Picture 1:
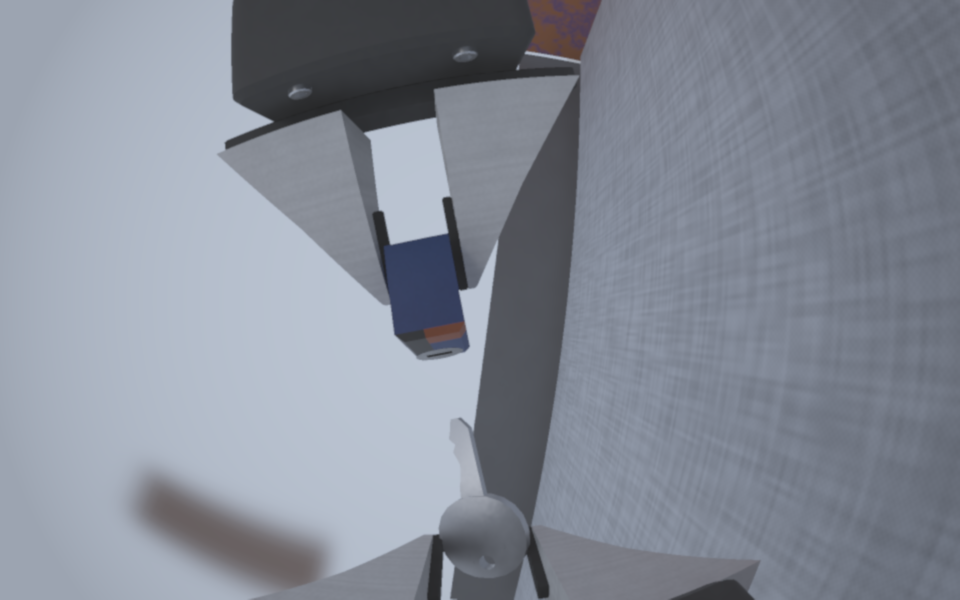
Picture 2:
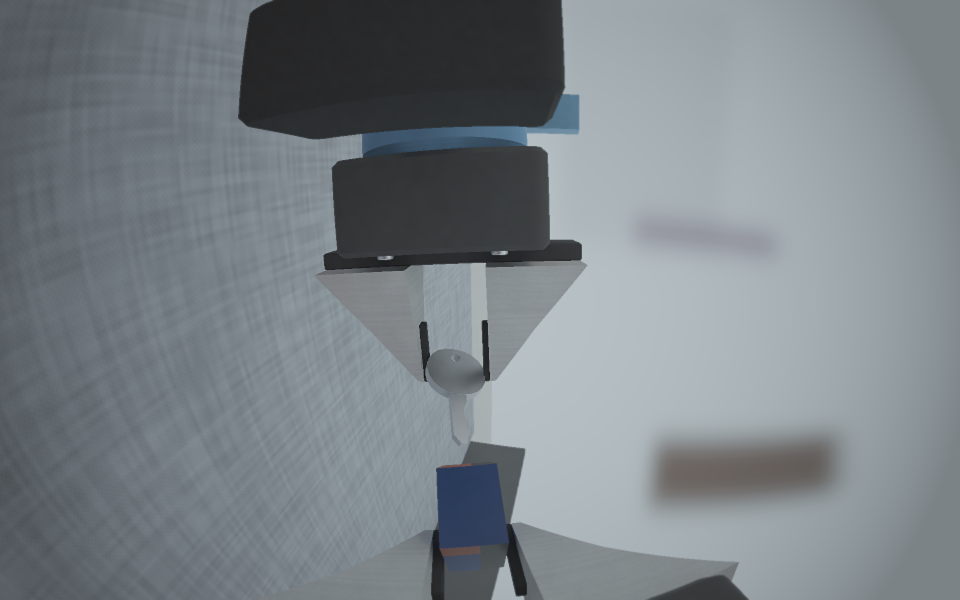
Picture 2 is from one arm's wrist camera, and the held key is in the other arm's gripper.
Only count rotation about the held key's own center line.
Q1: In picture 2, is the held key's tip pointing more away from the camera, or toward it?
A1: toward

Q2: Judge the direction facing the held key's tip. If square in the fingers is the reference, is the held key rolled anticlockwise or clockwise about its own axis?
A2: clockwise

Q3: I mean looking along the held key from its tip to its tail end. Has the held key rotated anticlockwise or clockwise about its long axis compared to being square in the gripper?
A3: clockwise

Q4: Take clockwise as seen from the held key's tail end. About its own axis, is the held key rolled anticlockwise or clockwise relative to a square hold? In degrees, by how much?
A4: 22° anticlockwise

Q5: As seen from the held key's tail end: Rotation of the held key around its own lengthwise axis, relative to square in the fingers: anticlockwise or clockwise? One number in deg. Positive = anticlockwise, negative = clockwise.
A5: 22
